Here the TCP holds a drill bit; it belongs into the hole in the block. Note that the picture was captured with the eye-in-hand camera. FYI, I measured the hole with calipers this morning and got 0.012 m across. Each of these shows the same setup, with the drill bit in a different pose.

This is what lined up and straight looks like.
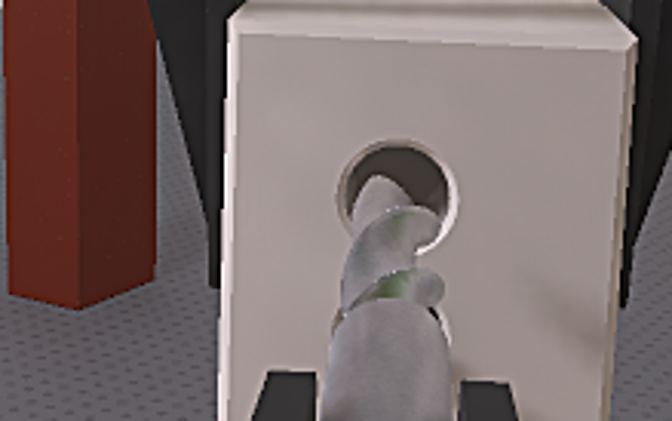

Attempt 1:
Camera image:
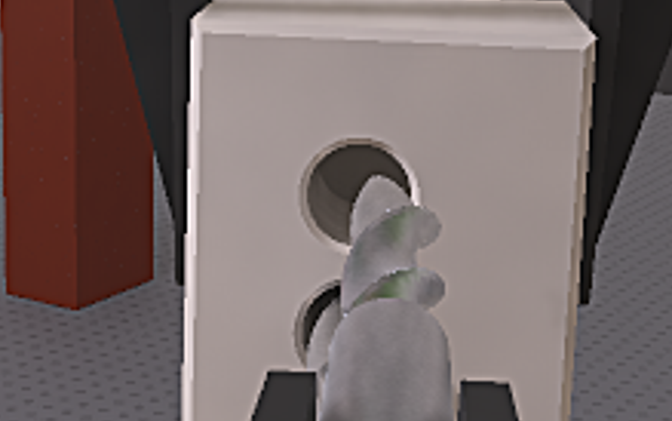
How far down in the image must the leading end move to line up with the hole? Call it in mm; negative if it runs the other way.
0.2
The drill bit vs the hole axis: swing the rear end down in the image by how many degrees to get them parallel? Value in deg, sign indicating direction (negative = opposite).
0
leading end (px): [396, 212]
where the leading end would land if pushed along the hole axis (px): [397, 195]

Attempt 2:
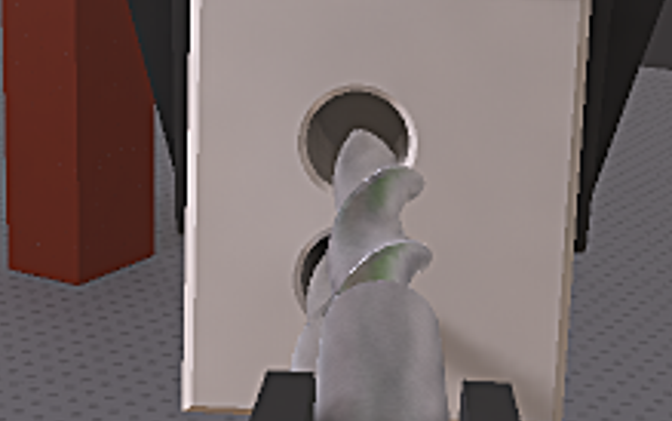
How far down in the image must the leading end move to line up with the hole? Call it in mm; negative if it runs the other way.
-0.1
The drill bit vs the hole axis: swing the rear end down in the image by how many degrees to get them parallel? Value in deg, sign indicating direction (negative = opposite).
-3
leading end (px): [378, 166]
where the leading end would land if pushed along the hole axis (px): [380, 144]

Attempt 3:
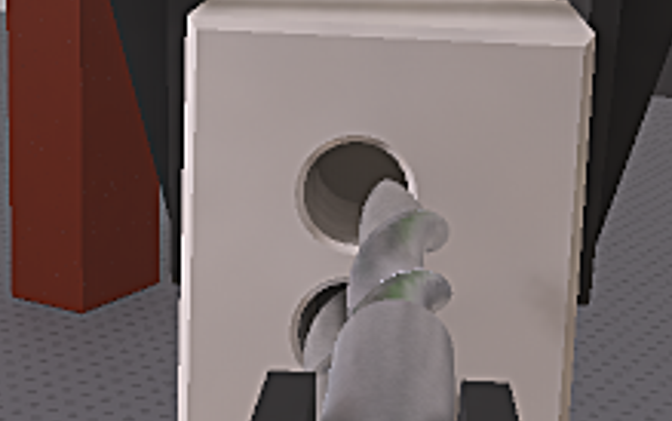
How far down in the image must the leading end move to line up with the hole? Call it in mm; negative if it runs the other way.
-0.9
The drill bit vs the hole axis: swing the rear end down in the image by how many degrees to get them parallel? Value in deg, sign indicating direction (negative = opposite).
0
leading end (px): [405, 216]
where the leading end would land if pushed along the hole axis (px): [406, 203]

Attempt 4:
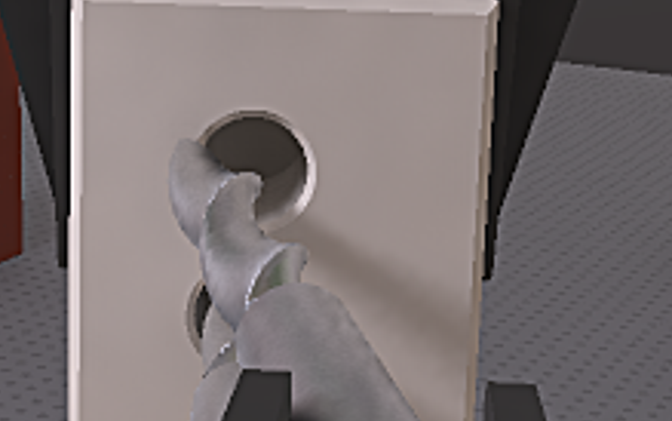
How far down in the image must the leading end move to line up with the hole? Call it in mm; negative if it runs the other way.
0.1
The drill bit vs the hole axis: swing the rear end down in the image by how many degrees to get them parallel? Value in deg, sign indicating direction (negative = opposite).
-3
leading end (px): [205, 174]
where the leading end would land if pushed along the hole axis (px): [205, 172]

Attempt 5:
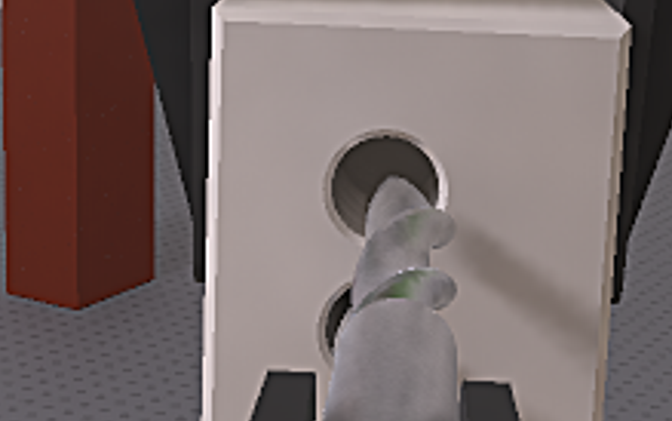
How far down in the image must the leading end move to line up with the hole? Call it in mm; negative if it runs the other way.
-1.9
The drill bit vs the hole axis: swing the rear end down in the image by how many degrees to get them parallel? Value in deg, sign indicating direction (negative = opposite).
0
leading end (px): [412, 213]
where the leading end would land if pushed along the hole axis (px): [412, 208]

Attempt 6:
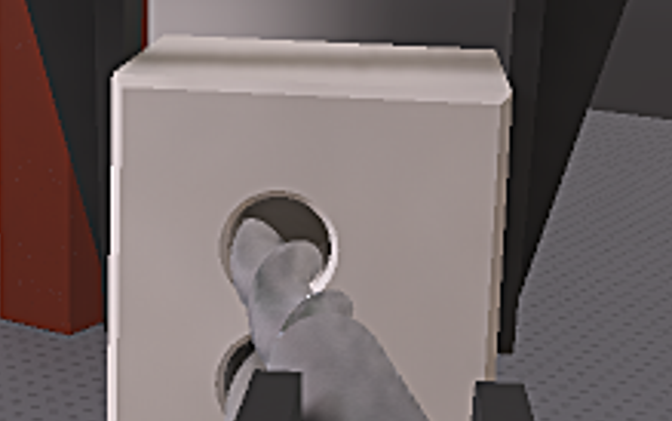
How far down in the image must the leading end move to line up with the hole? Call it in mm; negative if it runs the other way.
1.8
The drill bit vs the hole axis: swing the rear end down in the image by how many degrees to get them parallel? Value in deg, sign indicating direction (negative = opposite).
3
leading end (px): [270, 254]
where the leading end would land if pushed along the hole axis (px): [277, 233]

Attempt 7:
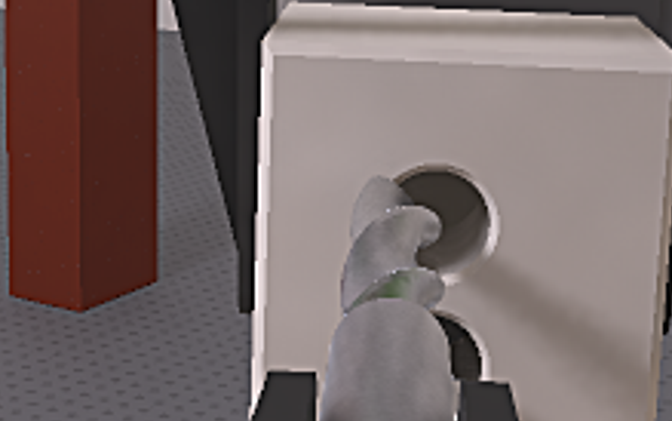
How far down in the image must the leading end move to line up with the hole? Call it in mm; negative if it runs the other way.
1.6
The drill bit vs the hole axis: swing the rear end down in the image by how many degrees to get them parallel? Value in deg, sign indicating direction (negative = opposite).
0
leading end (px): [396, 212]
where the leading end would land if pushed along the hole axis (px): [396, 210]
